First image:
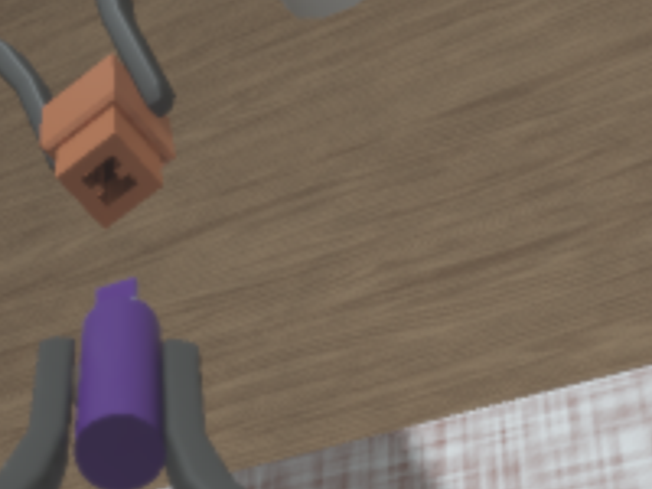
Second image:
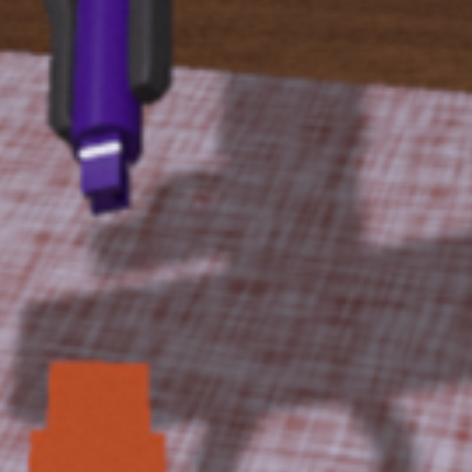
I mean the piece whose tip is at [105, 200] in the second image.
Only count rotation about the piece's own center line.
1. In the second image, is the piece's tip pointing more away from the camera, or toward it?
Toward

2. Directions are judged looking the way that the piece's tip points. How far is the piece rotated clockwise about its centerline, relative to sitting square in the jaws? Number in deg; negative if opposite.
-21

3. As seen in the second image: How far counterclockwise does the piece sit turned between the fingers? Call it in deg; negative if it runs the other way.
-21

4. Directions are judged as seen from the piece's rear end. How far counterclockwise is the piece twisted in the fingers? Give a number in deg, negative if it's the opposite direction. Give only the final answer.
+21

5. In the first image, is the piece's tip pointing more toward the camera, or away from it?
Away
